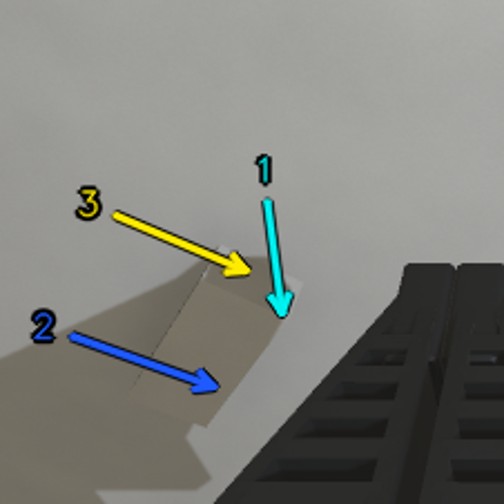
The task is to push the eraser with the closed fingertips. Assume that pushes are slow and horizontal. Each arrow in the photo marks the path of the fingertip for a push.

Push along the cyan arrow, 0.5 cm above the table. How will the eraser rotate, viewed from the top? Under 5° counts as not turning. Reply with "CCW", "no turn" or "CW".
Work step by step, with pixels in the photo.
The push goes from (267, 202) to (282, 313).
In the photo, it goes mostly down.
The center of mass is at (212, 341). Projected to the push's height, it's at (215, 336).
The push's line passes right of the center of mass.
Pushing down, right of the center of mass, turns it clockwise.
Answer: CW
